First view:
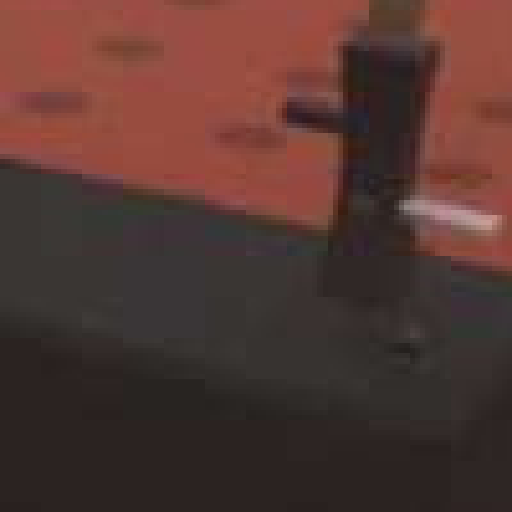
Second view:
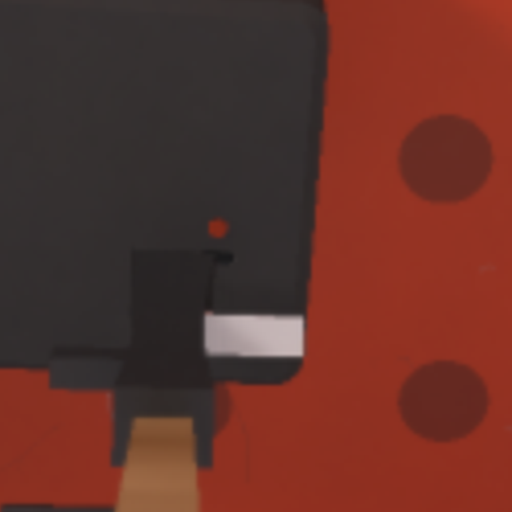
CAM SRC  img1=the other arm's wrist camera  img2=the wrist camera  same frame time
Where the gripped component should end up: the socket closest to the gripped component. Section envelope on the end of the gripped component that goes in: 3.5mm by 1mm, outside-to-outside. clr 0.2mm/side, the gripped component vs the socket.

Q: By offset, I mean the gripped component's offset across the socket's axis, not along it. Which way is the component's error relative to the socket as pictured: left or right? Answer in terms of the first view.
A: Left
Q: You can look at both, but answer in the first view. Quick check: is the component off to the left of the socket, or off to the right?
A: It's off to the left.
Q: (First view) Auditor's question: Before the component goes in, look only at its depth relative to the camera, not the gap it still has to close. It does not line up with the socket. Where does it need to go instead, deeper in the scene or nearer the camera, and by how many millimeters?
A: Nearer the camera, 1.0 mm
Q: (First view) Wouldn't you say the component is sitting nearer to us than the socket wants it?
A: No
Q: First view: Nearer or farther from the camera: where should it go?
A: nearer
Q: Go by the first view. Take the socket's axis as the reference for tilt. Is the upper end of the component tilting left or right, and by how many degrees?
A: Right, 1.7 degrees
